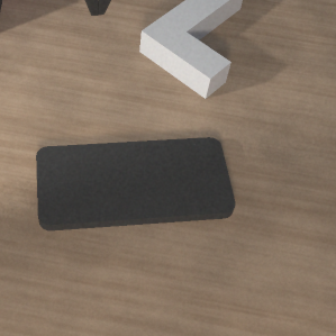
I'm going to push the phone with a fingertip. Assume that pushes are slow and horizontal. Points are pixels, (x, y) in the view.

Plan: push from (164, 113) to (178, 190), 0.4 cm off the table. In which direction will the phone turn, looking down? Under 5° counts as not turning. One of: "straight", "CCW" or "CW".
CW
